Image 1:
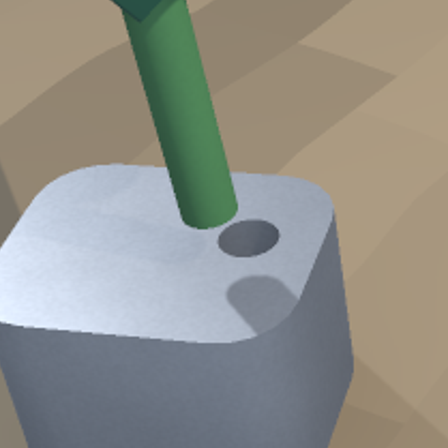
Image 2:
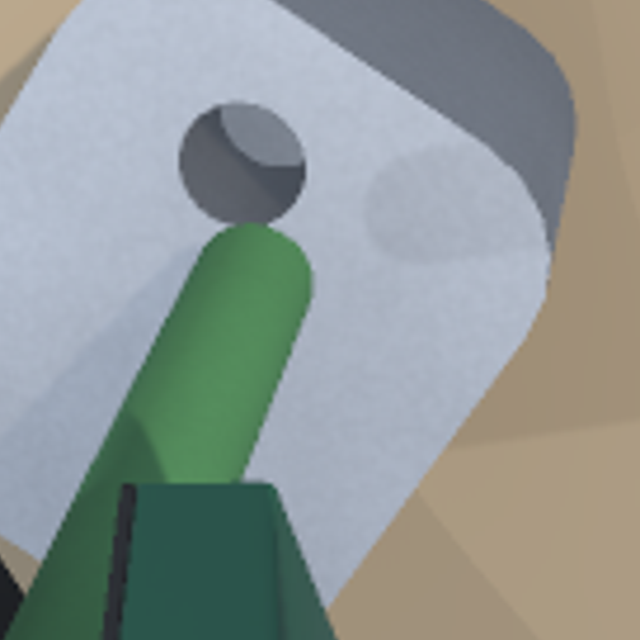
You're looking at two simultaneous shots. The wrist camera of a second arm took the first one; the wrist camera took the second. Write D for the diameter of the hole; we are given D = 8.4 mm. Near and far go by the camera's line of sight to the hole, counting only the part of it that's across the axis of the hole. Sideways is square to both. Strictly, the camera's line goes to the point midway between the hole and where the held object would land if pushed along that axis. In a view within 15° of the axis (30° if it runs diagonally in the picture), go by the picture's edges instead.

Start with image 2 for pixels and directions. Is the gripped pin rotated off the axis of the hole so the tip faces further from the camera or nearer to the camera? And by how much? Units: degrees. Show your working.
If it were straight, the gripped pin would be seen about 24° from end-on
It's seen about 27° from end-on
Its tail end leans 27 - 24 = 3° further from the camera, so its tip points nearer to the camera
Answer: 3 deg nearer

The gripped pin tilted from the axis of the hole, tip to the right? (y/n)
No

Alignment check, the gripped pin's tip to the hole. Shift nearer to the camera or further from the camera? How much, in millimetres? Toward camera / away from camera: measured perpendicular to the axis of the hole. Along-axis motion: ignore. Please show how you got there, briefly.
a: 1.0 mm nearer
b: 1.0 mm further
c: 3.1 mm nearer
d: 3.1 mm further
Image 2: tip at [254, 280], hole at [242, 165]
Image 1: tip at [209, 211], hole at [248, 238]
Let g be the gap along the axis, d the offset away from image 2's camera, and s the offset to the right in image 2
s ≈ 4.3 mm
In image 2 it looks 5.5 mm out along the axis: 0.37 g + 0.93 d - 0.04 s = 5.5
In image 1 it looks 4.3 mm out along the axis: 0.8 g + 0.21 d - 0.56 s = 4.3
Solving: g = 7.6 mm, d = 3.1 mm
Answer: c

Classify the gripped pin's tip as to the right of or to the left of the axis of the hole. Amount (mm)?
4.3 mm right
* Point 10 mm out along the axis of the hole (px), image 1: [237, 177]
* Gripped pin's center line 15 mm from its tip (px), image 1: [183, 114]
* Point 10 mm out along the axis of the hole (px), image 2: [208, 218]
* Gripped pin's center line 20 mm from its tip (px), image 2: [184, 436]
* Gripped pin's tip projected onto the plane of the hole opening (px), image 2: [277, 237]
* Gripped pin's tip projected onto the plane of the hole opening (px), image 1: [218, 256]
